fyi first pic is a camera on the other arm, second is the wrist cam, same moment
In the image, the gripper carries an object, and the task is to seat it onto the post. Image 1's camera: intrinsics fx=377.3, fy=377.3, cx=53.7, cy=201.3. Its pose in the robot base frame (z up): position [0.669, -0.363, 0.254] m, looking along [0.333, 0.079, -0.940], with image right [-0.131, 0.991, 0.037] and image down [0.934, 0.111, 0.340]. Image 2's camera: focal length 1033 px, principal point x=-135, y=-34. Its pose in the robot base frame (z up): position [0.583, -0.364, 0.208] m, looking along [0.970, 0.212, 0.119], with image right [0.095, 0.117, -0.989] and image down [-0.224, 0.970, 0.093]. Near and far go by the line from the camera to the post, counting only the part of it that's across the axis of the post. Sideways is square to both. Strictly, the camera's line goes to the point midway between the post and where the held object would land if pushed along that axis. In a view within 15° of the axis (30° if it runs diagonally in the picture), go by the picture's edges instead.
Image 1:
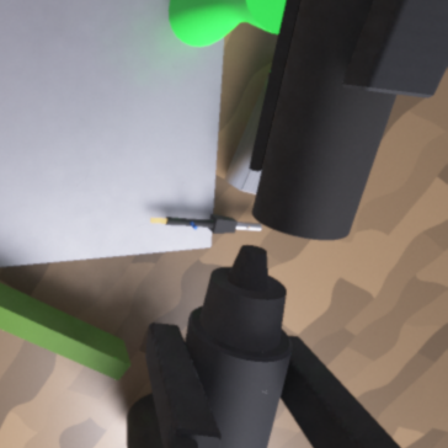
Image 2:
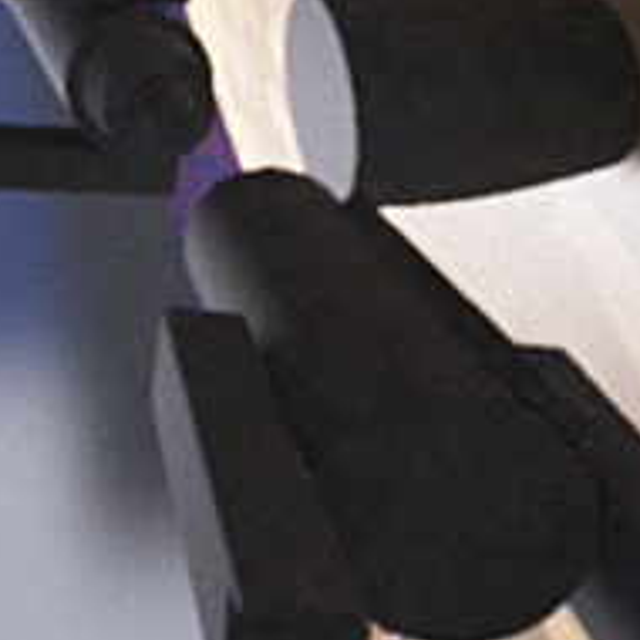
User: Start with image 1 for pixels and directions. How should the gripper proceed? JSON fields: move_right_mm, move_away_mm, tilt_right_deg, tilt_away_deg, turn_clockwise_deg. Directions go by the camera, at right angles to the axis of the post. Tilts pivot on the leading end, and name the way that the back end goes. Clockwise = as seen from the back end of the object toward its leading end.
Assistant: {"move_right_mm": -6.7, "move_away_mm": -15.5, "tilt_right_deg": -2, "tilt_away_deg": 4, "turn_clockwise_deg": 0}
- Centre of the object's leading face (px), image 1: x=297, y=222
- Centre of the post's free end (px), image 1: x=253, y=249
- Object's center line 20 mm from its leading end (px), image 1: x=323, y=132
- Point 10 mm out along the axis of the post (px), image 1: x=263, y=201
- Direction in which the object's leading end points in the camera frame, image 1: [-0.03, 0.93, 0.36]
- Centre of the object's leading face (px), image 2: x=268, y=243
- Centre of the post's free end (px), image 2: x=174, y=121
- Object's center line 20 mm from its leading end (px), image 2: x=321, y=325
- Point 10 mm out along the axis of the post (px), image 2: x=197, y=147
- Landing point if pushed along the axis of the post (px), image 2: x=259, y=234
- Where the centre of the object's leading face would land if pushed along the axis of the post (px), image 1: x=294, y=234

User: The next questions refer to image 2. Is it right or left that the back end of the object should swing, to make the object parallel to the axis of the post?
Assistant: Right

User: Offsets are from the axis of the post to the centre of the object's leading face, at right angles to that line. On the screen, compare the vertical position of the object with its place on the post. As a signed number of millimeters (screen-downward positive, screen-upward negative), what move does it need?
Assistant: -13 mm

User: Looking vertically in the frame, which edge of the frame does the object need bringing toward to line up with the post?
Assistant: The top edge
